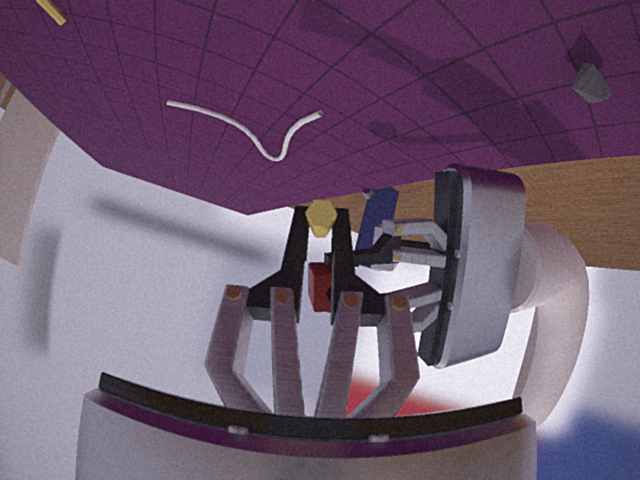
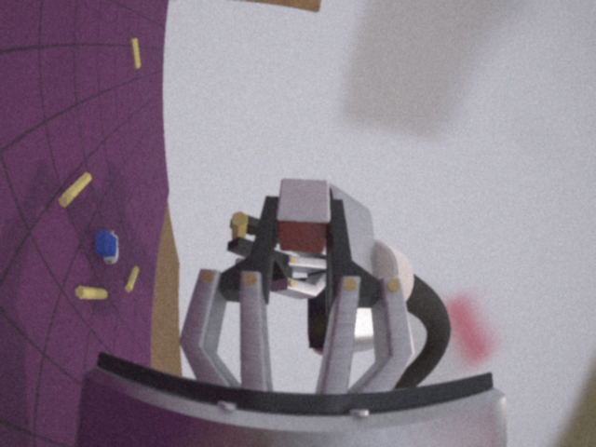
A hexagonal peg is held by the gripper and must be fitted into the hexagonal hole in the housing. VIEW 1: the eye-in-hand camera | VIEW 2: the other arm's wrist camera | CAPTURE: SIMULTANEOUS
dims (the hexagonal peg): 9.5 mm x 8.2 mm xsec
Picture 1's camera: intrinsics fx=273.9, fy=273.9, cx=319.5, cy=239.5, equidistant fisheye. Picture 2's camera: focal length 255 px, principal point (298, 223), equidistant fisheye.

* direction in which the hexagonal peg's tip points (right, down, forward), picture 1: [0.00, 0.06, 1.00]
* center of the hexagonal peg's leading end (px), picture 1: (320, 229)
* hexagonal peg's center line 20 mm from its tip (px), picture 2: (238, 233)
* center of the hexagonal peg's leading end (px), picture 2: (239, 218)
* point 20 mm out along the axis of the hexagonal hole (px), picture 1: (344, 309)

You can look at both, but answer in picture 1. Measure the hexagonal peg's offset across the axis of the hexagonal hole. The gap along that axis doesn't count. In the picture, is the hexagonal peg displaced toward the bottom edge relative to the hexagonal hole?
No

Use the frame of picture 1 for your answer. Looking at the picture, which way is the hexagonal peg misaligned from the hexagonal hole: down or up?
Up
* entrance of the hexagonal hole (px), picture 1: (335, 293)
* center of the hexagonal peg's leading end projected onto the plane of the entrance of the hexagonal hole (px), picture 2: (238, 216)

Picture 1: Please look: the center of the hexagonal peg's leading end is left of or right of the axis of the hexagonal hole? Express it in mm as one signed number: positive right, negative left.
-8

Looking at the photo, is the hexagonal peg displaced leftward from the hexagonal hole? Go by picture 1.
Yes
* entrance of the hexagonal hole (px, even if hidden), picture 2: (302, 232)
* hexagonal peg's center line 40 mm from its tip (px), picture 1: (321, 216)
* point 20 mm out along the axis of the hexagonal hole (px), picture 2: (301, 252)

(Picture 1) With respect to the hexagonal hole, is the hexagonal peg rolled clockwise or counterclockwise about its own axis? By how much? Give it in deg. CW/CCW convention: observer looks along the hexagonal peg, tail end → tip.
clockwise, 4 degrees
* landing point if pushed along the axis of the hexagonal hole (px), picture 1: (319, 228)

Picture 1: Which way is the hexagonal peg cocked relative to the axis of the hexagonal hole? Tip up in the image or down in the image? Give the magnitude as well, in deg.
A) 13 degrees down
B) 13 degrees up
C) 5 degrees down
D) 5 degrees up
A

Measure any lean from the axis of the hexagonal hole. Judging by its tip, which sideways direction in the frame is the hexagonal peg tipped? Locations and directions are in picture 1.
Right

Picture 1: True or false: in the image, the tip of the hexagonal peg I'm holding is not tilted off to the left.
True
